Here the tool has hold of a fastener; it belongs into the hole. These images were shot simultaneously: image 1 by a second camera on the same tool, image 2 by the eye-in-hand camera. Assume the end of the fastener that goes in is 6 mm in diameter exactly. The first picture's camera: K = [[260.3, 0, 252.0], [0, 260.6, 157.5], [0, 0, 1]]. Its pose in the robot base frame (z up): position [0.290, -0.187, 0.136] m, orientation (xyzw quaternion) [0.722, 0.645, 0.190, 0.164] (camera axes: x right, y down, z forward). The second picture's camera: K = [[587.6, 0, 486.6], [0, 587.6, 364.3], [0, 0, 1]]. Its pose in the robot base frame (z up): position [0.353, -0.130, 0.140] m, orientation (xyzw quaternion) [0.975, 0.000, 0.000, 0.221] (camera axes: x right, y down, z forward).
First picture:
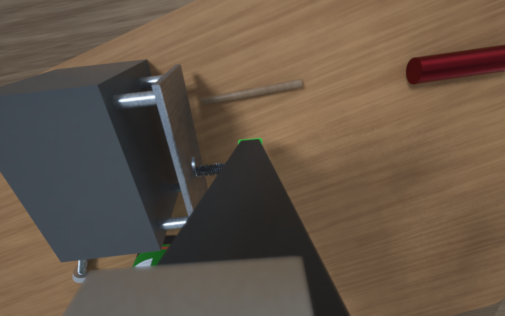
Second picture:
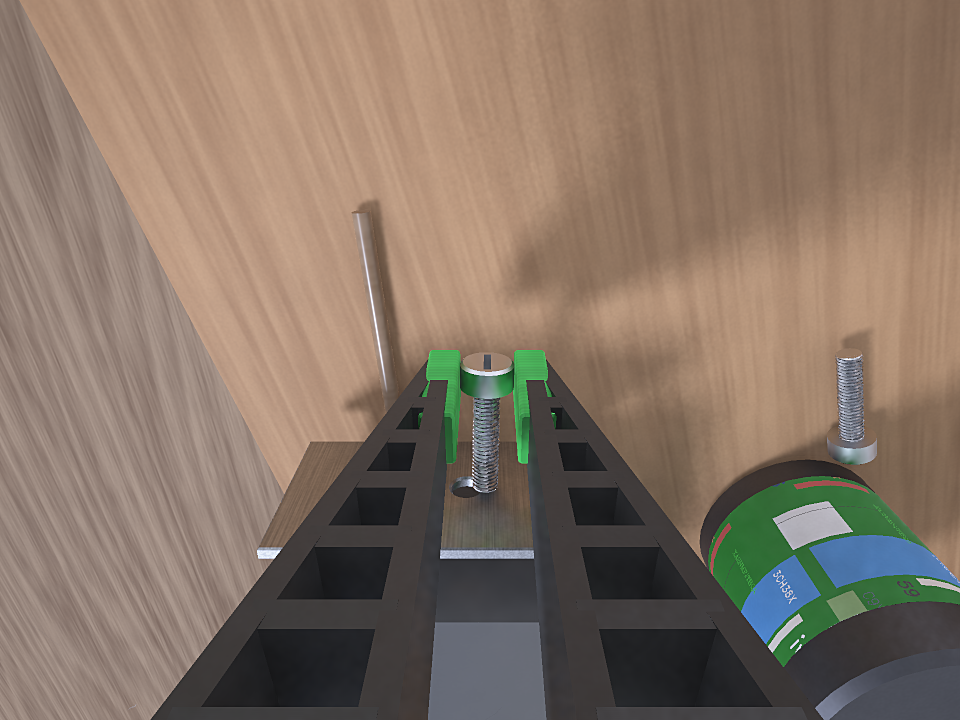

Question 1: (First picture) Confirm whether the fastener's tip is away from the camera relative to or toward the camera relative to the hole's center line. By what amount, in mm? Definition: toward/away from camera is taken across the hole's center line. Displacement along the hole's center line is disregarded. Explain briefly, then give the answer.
The first picture: tip at (196, 171), hole at (193, 163)
The second picture: tip at (485, 485), hole at (466, 486)
Let g be the gap along the axis, d the offset away from the first picture's camera, and s the offset downward in the first picture
s ≈ 3.7 mm
In the first picture it looks 0.7 mm out along the axis: 0.98 g + 0.21 d = 0.7
In the second picture it looks 4.3 mm across the axis (right is positive): 0.53 d + 0.85 s = 4.3
Solving: g = 0.2 mm, d = 2.2 mm
Final answer: 2.2 mm away
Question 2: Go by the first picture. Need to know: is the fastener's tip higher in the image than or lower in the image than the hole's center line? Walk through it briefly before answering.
Tip at (196, 171), hole at (193, 163)
Gap along the axis ≈ 0.2 mm
Pushed straight in, it lands at (195, 171)
Its miss has a component of 7.9 px down in the image
Scale that way ≈ 2.15 px/mm
Offset = 7.9 / 2.15 = 3.7 mm
Final answer: Lower
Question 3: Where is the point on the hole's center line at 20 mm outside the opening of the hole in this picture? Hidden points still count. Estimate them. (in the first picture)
(236, 158)
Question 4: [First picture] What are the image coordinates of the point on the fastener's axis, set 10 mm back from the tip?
(217, 169)
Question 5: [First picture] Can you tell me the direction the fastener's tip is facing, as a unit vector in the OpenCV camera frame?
[-0.99, 0.11, -0.04]
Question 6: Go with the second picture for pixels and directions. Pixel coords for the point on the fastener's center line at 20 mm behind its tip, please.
(486, 408)
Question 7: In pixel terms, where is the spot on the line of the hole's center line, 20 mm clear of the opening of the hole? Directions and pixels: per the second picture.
(465, 411)
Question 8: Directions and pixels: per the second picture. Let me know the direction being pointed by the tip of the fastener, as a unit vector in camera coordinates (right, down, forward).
[-0.02, 0.91, 0.40]
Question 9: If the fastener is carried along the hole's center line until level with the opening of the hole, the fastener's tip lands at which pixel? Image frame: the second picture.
(485, 486)
